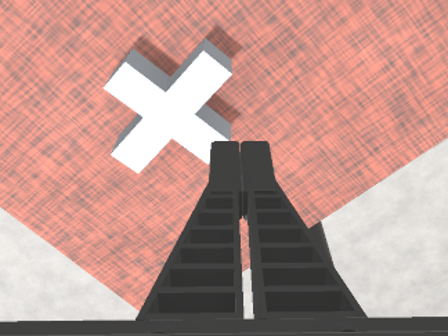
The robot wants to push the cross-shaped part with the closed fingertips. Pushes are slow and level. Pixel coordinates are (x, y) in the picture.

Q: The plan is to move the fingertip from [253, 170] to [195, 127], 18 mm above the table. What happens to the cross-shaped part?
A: It slides along with almost no turn.
